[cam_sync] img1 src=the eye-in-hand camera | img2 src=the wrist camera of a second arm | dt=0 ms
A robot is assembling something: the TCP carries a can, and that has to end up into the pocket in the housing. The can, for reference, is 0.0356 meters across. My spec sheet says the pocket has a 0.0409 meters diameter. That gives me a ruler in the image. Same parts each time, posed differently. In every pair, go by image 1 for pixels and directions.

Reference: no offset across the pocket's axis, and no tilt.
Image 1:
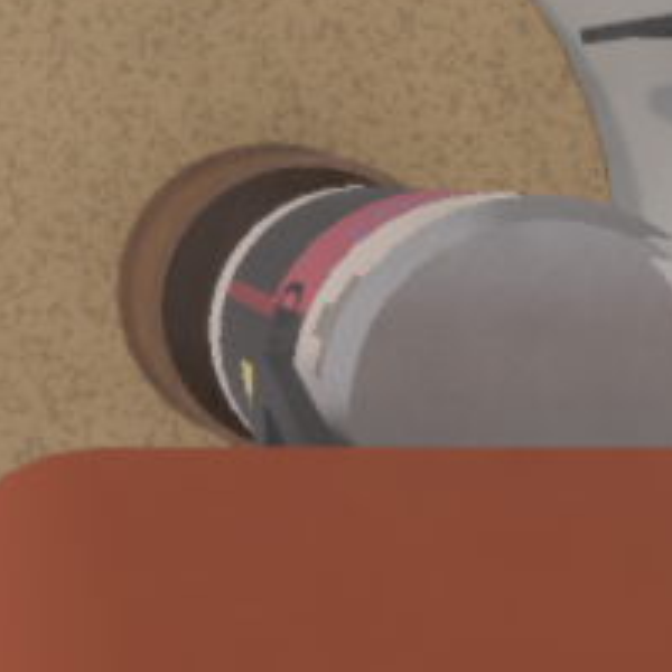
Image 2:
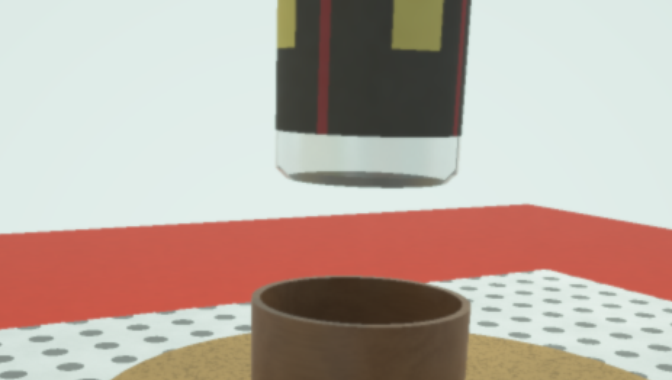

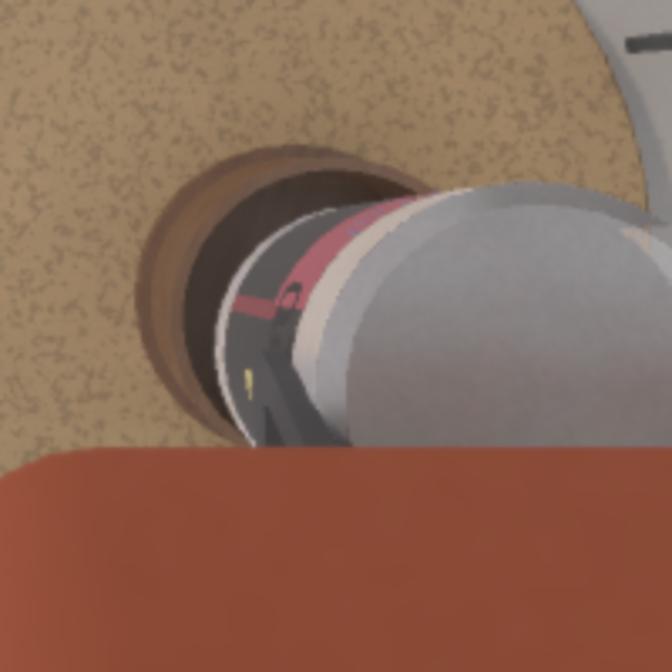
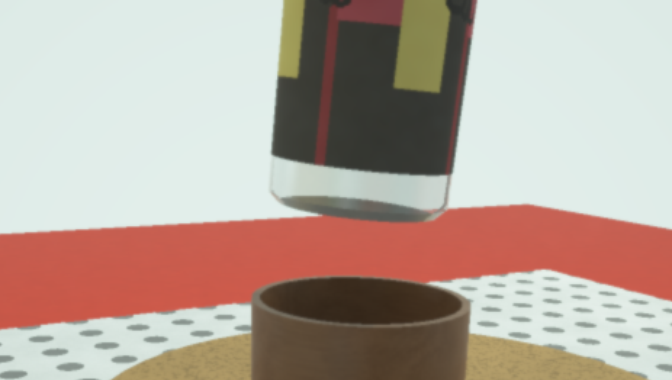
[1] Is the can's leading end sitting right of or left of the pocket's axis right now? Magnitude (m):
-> 0.001 m left
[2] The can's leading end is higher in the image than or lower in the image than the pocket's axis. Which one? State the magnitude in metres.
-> 0.002 m lower
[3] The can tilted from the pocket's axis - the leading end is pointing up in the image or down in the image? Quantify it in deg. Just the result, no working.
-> 4° down

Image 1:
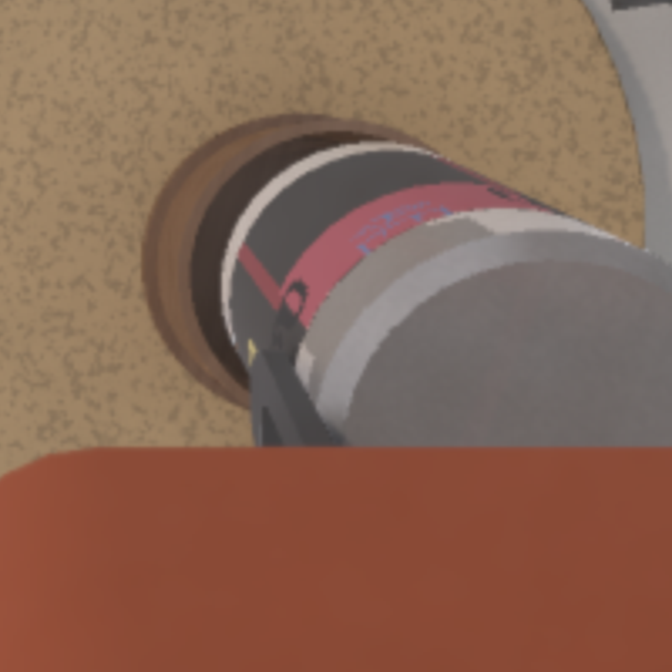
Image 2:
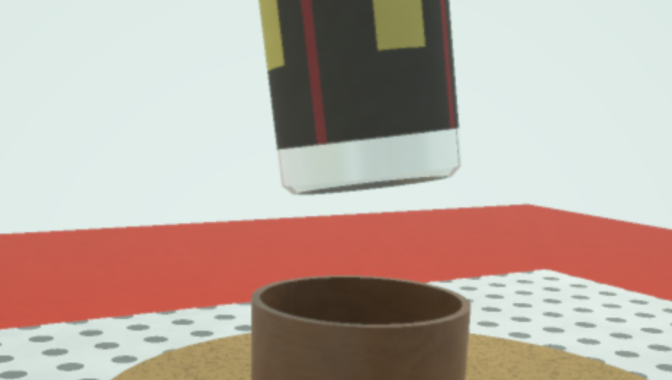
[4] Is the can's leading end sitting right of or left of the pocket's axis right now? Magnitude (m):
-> 0.002 m left
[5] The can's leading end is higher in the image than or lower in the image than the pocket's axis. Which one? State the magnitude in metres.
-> 0.001 m higher
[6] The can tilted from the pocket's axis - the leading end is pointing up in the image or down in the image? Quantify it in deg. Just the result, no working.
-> 9° up
